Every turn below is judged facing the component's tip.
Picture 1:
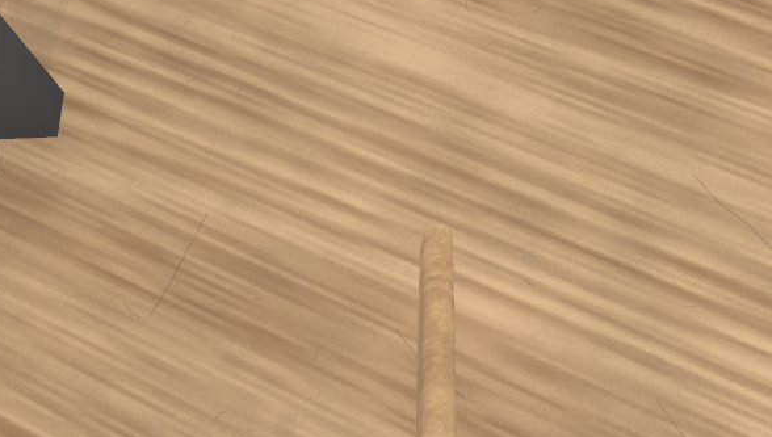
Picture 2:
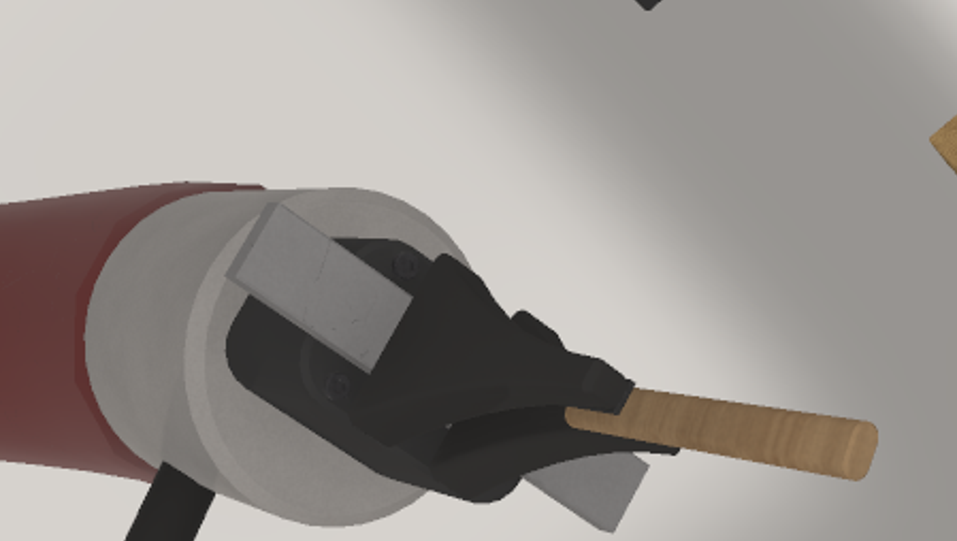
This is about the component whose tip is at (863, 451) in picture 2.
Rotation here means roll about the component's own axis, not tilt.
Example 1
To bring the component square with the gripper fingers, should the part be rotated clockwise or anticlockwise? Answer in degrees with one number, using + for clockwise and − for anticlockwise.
11
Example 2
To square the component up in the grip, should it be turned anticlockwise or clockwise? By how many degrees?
11° clockwise
